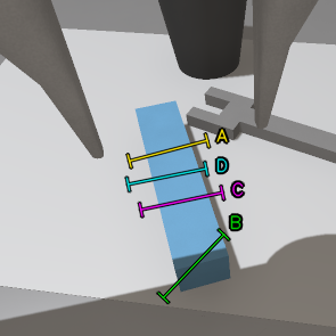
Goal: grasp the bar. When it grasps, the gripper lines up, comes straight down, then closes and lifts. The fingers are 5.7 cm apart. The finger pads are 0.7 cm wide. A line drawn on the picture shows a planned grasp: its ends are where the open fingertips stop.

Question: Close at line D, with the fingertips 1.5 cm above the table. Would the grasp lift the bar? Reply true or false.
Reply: true
